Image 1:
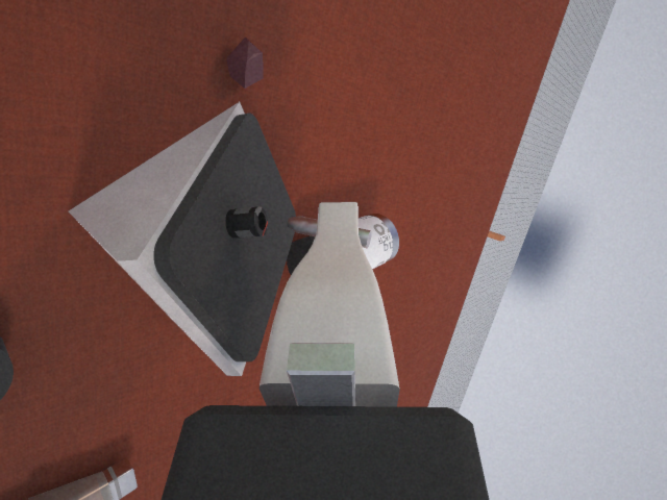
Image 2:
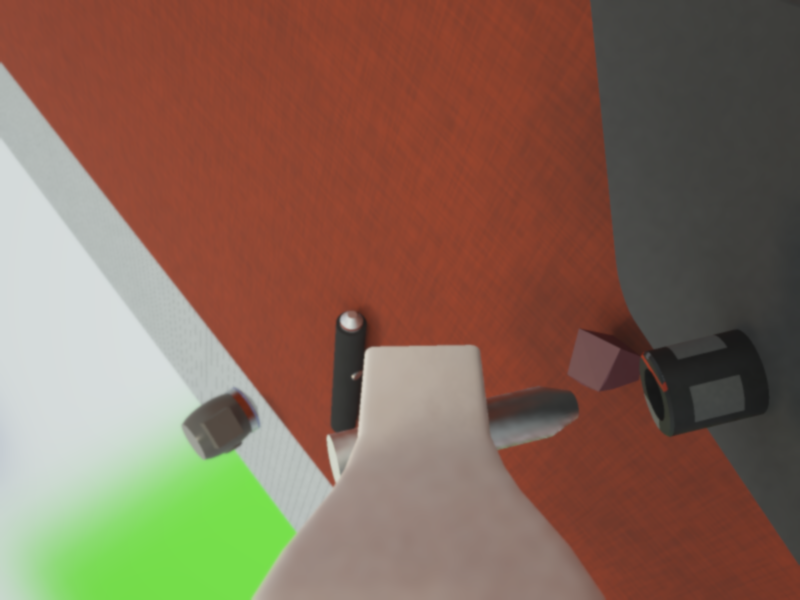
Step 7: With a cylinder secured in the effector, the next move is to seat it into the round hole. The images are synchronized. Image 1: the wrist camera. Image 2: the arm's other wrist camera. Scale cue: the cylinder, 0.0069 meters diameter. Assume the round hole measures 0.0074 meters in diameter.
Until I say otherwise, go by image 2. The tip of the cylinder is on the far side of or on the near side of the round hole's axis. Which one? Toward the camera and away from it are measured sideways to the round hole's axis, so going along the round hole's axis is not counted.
near side

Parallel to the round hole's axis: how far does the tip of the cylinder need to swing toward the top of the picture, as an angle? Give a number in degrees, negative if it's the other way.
0

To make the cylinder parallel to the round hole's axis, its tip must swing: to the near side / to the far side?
near side

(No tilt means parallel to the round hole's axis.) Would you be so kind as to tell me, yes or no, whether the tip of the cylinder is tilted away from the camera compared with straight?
Yes

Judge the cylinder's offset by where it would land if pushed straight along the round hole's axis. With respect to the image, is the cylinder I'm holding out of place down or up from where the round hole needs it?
up

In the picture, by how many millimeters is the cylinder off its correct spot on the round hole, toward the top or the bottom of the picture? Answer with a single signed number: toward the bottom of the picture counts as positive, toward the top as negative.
-1.3 mm

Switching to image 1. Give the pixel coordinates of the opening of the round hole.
[261, 221]

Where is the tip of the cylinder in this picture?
[289, 222]

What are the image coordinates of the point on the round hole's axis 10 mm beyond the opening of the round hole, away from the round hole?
[284, 219]

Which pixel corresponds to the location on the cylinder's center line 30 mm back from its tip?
[360, 237]

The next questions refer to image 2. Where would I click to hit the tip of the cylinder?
[571, 404]

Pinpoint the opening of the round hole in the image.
[654, 394]

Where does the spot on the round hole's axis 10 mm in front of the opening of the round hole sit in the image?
[583, 411]

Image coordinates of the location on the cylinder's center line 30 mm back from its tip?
[358, 455]

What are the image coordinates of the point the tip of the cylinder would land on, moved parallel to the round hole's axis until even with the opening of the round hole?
[653, 384]

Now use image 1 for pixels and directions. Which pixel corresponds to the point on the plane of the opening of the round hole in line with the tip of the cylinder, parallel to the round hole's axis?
[263, 224]

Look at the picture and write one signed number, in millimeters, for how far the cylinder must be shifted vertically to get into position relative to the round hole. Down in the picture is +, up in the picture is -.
-1.5 mm
